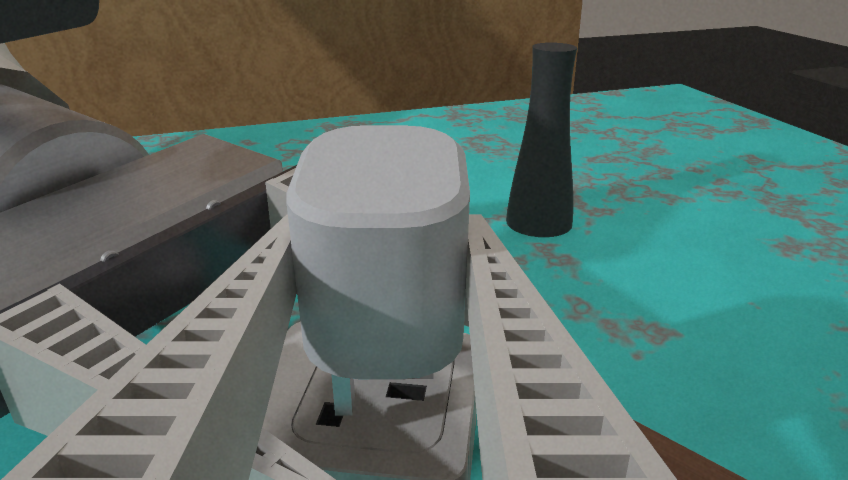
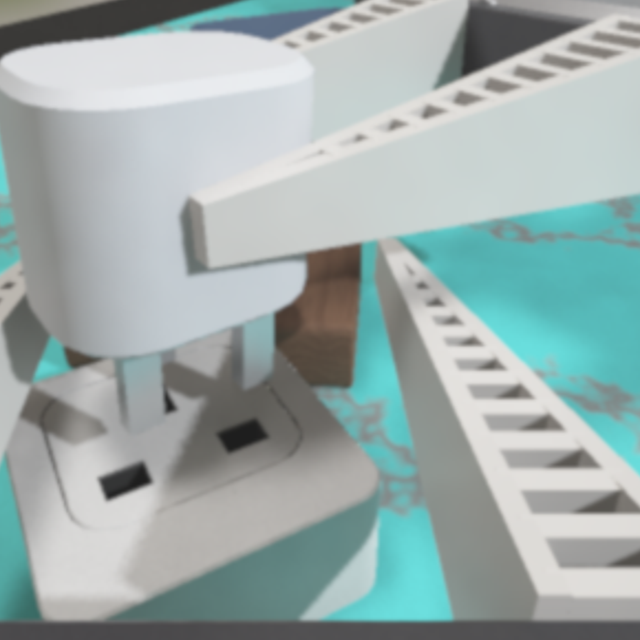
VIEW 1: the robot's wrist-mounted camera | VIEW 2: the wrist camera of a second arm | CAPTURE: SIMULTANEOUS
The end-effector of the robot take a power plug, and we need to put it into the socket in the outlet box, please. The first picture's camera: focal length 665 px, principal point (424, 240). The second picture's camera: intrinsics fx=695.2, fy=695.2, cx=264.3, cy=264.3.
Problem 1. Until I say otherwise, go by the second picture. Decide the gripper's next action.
Swing the power plug's rear end 4 deg to the left, pivoting on its tip. Roll it 8 deg clockwise, as seen from its rear end. Move the power plug 0.0027 m to the left and 0.0042 m nearer to the camera. Then guide it straight in.
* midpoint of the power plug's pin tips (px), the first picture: (387, 374)
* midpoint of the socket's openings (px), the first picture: (378, 388)
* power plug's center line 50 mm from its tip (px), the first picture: (381, 198)
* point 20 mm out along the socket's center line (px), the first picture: (375, 325)
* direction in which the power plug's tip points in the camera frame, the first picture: [0.00, 0.85, 0.52]
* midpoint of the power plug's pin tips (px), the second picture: (175, 374)
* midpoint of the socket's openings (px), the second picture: (167, 423)
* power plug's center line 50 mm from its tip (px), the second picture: (158, 110)
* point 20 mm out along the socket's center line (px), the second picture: (154, 337)
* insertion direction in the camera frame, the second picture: [0.05, 0.86, 0.51]
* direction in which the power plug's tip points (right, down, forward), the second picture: [-0.01, 0.88, 0.47]
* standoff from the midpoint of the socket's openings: 0.0078 m
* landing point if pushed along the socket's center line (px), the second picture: (179, 406)
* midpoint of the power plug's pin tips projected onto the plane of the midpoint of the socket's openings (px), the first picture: (388, 399)
